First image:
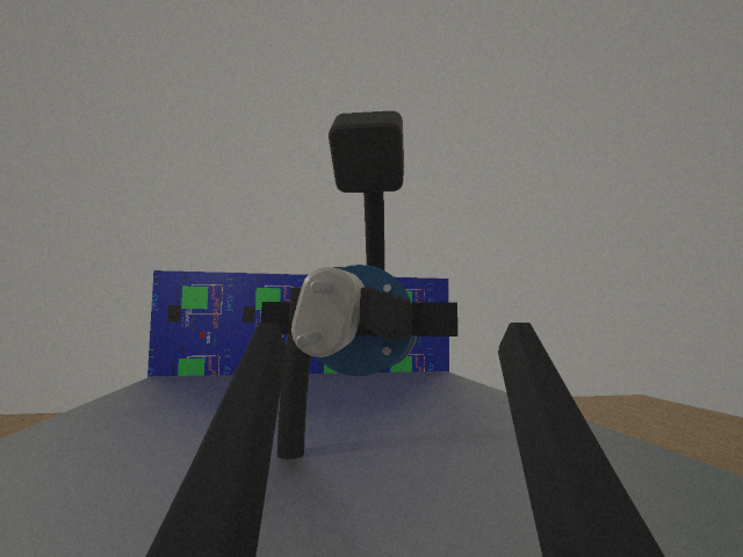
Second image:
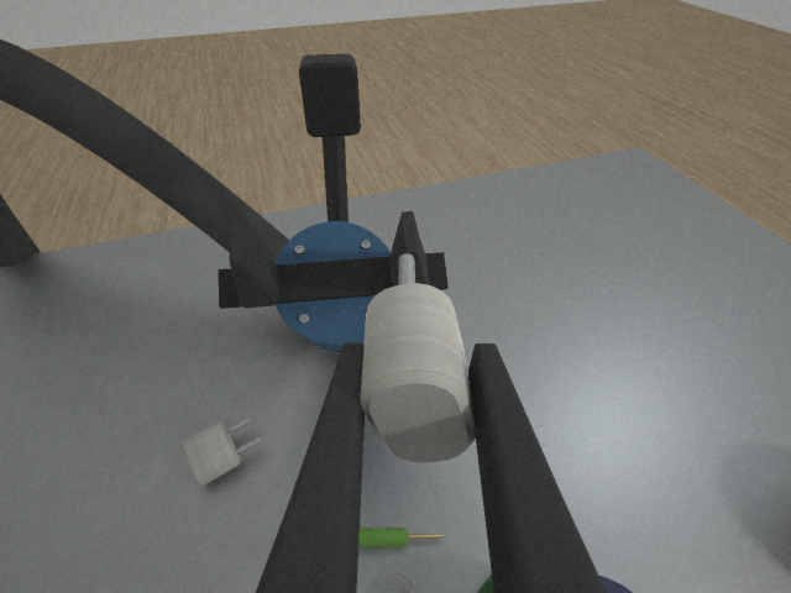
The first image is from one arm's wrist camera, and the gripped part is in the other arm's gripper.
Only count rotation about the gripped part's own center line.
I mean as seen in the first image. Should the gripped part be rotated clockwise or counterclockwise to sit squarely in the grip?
Counterclockwise
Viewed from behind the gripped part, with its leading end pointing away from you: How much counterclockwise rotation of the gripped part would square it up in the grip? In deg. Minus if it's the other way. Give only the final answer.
-15
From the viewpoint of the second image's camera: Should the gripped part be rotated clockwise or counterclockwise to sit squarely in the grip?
Clockwise
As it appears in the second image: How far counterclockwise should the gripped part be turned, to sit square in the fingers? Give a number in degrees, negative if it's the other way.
-15
